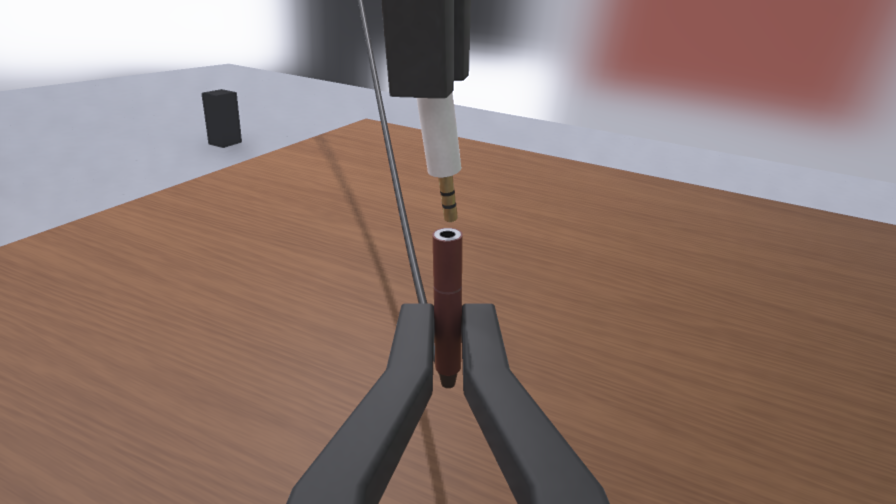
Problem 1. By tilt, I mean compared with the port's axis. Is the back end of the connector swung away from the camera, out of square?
No
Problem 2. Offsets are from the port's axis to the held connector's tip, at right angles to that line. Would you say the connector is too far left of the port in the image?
No
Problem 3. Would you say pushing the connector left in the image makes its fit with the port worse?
No
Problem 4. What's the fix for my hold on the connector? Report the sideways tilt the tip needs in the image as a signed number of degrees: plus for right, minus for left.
-6°
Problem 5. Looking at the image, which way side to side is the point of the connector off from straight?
Right
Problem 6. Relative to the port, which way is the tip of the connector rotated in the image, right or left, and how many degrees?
Right, 6 degrees
